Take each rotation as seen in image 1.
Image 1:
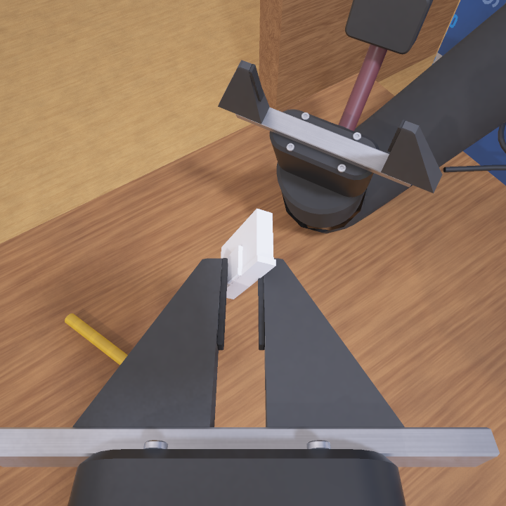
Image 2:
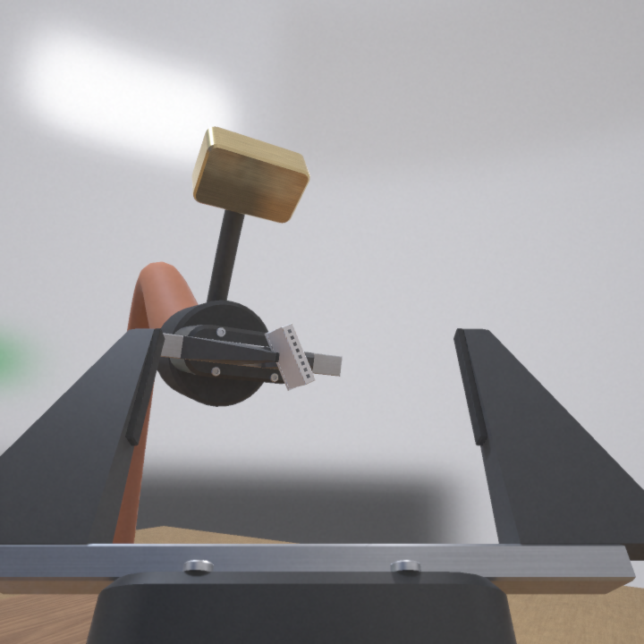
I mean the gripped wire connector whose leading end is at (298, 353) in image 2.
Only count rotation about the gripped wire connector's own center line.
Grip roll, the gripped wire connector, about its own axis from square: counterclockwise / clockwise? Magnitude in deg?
27.6 degrees clockwise
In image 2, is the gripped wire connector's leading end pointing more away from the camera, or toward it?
Toward
